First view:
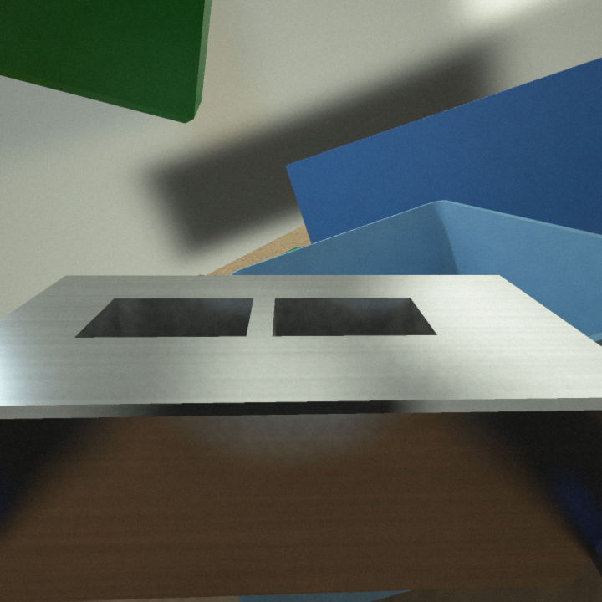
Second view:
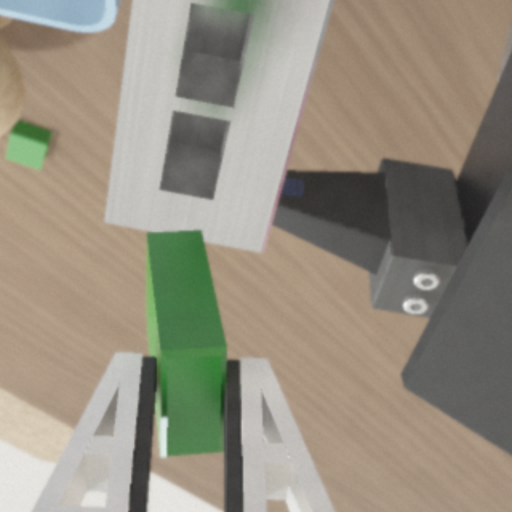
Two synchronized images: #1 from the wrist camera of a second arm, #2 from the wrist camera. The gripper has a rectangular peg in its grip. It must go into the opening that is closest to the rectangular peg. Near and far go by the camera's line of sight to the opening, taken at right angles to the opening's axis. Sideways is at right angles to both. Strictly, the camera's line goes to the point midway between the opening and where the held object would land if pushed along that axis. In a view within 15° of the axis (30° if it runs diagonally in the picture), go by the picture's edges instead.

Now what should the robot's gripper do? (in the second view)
Tilt the rectangular peg's rear end 11° to the left and 15° away from the viewer, pivoting on its tip. Turn it 8° clockwise, as seen from its rear end. Shift the rectangular peg 3.5 mm toward the viewer. Then guide it straight in.

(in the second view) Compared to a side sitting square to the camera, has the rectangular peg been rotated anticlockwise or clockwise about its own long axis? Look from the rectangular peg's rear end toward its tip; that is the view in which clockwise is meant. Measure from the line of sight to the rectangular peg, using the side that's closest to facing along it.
clockwise

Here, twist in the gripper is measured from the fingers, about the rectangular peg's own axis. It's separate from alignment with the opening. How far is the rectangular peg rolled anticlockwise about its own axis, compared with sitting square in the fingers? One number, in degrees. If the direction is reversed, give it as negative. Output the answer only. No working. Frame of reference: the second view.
1
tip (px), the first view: (101, 91)
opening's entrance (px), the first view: (173, 315)
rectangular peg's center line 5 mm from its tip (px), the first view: (98, 30)
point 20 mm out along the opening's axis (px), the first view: (147, 152)
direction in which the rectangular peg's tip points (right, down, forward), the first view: [-0.28, 0.77, 0.58]
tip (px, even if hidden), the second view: (173, 276)
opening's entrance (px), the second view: (193, 156)
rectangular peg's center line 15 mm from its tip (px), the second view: (182, 335)
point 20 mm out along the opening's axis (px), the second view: (179, 236)
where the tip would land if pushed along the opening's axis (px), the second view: (192, 170)
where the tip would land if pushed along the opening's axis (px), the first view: (146, 316)
